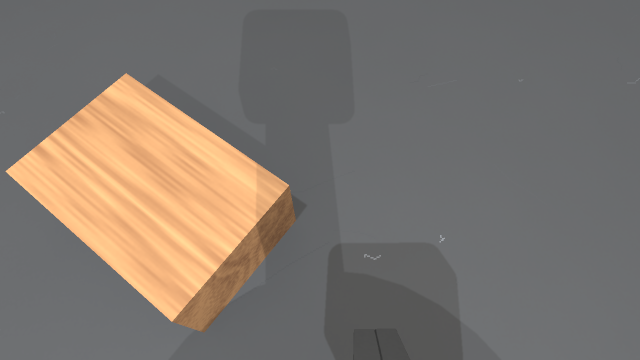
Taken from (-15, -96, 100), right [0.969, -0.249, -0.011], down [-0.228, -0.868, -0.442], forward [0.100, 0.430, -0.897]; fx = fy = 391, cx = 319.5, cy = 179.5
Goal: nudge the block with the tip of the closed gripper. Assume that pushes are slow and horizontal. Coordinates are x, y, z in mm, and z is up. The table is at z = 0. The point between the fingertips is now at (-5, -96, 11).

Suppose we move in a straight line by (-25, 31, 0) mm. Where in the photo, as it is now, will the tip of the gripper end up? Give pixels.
(229, 248)

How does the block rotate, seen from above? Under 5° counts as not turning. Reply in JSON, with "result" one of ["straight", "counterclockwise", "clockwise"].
{"result": "straight"}

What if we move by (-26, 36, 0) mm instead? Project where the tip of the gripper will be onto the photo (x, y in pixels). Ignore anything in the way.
(223, 226)
